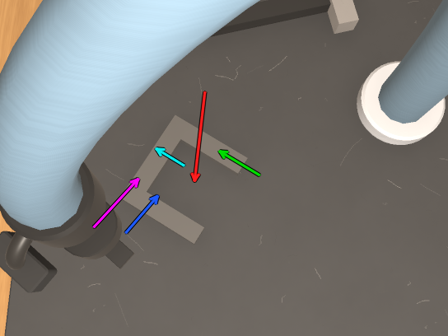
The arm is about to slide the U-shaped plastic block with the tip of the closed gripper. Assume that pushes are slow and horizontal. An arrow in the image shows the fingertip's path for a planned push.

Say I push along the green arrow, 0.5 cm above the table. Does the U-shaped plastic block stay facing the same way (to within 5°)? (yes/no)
no
